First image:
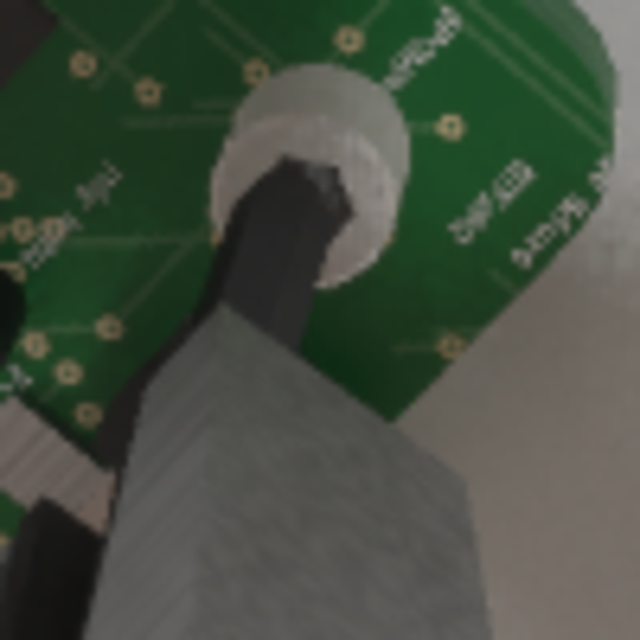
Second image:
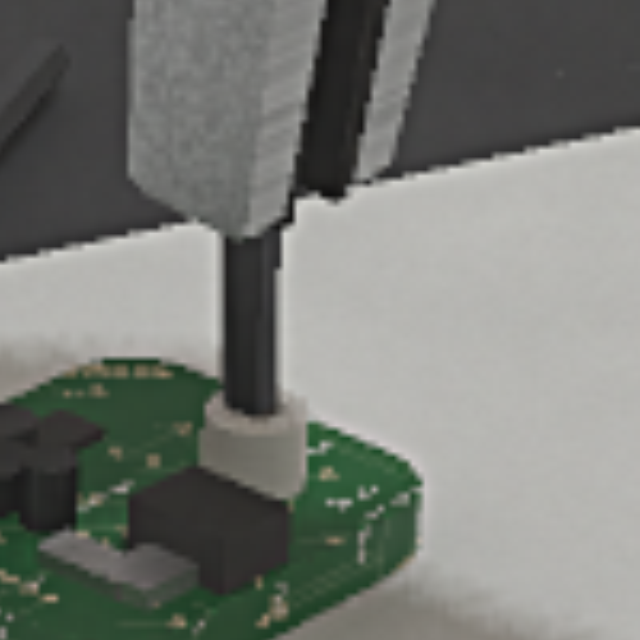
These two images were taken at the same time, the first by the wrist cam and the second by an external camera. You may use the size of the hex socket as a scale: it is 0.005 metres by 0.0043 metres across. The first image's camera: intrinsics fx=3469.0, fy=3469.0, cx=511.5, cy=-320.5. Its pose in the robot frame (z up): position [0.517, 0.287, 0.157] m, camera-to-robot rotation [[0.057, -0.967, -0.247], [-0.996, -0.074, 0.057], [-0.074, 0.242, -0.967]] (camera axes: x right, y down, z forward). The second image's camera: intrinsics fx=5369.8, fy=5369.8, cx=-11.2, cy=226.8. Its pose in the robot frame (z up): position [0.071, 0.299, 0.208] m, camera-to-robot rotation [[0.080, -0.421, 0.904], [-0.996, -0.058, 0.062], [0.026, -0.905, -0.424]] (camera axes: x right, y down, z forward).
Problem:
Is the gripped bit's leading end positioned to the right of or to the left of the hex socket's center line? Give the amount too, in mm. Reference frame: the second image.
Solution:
0.7 mm left
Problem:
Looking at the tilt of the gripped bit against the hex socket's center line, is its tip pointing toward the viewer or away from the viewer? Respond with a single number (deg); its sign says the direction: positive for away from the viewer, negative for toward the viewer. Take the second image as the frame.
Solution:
+8
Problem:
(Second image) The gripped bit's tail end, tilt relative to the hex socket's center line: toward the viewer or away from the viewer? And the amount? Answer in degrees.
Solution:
8° toward
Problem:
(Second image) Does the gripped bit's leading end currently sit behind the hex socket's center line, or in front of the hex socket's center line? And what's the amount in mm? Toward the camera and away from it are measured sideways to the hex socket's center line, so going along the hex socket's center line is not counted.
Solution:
0.2 mm in front
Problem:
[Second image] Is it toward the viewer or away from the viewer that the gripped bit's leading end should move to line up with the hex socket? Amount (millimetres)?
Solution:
0.2 mm away
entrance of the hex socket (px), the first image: (301, 204)
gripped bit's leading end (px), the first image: (285, 211)
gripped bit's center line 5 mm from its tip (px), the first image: (265, 271)
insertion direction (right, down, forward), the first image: [0.07, -0.24, 0.97]
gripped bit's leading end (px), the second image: (248, 402)
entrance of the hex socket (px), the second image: (256, 406)
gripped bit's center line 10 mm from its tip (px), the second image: (250, 298)
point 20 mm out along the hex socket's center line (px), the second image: (269, 179)
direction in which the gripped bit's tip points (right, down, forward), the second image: [0.02, 0.83, 0.55]
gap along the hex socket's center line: 0.4 mm
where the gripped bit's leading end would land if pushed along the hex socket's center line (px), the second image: (248, 406)
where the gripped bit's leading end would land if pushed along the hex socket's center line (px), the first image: (286, 207)
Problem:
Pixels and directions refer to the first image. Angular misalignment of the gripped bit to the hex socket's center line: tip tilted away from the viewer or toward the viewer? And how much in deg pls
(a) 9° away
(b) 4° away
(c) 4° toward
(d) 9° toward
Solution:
d
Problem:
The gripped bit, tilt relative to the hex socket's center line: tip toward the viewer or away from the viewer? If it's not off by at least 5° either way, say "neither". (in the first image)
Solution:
toward
